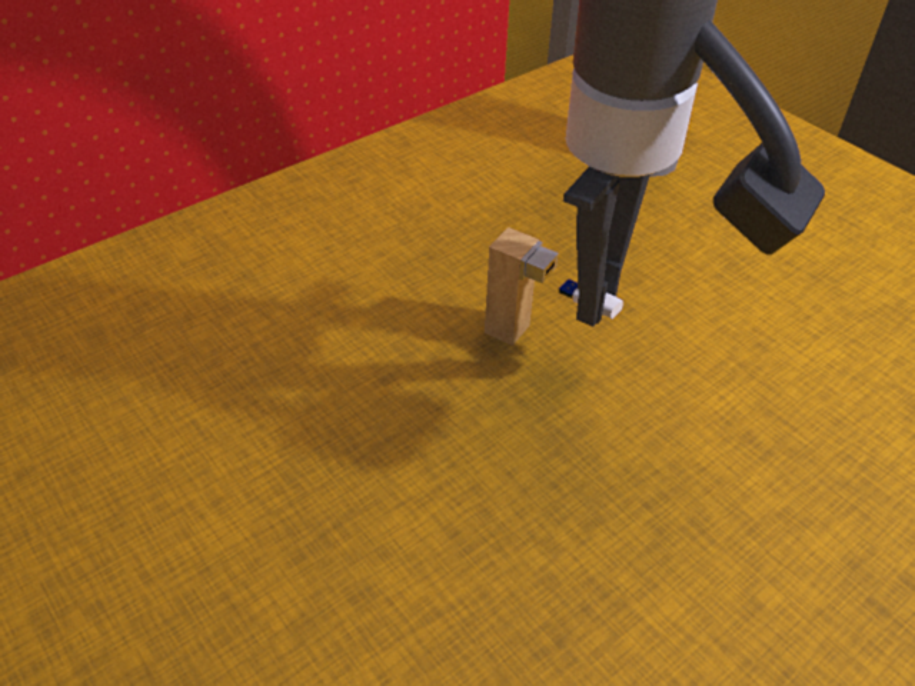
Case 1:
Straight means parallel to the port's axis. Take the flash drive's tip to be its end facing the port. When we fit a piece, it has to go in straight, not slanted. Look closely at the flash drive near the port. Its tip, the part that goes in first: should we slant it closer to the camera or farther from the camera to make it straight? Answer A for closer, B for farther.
A

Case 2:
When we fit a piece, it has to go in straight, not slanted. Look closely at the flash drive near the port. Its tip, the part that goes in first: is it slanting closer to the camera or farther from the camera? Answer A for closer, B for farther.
B

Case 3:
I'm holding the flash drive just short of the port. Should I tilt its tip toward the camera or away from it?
Toward the camera.

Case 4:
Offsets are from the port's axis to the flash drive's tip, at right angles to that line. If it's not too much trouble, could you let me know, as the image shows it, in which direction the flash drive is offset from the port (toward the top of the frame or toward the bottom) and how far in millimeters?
Toward the bottom of the frame, 7 mm

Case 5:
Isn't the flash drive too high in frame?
No
